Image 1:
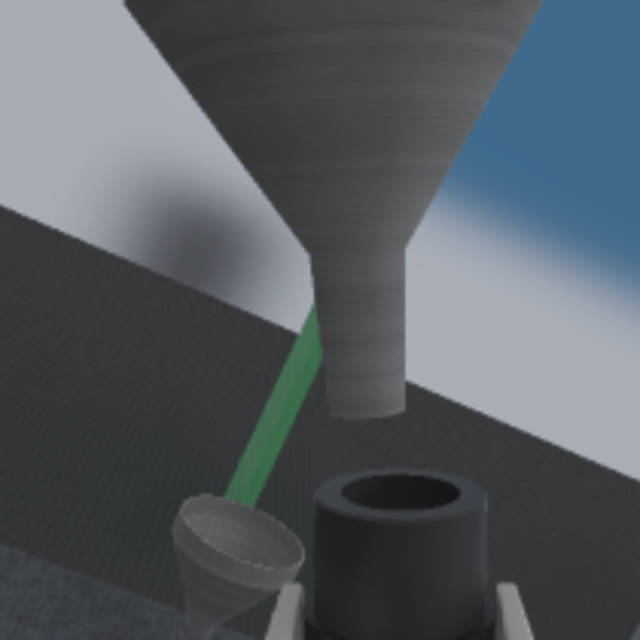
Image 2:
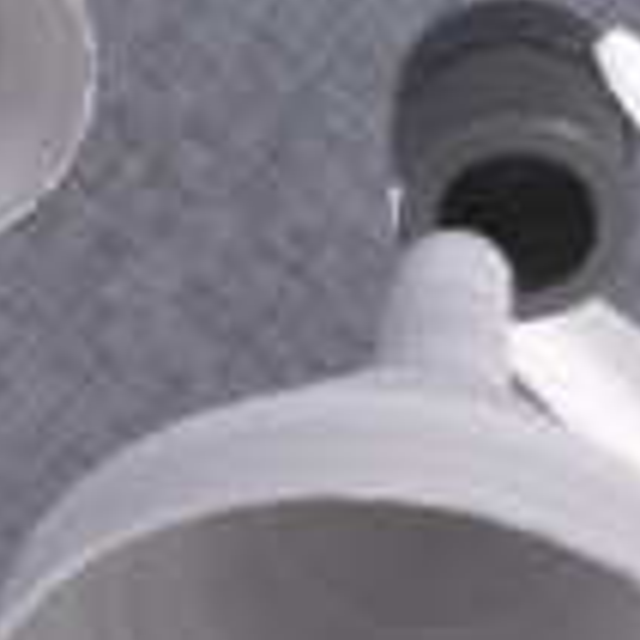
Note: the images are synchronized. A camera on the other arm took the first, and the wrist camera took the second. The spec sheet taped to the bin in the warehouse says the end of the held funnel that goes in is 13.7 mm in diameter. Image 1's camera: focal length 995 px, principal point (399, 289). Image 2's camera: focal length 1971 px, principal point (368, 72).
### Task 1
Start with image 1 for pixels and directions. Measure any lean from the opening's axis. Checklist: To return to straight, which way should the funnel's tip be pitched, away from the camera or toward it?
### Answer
The tip should be pitched 1.8° away from the camera.

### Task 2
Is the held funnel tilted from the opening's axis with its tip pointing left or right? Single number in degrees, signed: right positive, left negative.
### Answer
4.2

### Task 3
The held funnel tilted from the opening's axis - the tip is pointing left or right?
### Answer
right

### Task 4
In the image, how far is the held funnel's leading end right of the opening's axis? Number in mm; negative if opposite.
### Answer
-4.9

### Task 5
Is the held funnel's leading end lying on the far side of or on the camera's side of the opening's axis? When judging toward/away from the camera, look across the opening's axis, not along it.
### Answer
far side

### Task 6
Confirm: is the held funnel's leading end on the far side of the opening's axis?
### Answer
yes

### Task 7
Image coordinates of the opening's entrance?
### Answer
(400, 491)

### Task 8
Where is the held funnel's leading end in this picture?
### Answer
(367, 410)

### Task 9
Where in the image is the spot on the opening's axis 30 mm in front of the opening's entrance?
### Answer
(403, 279)

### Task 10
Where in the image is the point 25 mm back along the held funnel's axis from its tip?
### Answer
(356, 237)

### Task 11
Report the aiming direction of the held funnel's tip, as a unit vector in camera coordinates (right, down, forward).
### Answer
[0.06, 1.00, 0.07]

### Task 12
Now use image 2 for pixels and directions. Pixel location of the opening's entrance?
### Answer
(516, 224)

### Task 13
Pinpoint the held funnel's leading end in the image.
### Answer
(454, 279)

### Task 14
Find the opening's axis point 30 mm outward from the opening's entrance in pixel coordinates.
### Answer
(525, 396)

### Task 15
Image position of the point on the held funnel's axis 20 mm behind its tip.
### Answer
(437, 402)

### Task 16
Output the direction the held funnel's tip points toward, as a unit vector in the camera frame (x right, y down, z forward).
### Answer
[0.12, -0.46, 0.88]

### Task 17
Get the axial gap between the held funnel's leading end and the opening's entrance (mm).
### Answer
10.6

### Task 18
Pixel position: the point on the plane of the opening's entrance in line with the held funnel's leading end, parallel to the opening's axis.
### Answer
(454, 224)

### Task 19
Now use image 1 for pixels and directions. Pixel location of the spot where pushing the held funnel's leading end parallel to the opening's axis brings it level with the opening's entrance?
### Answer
(366, 482)
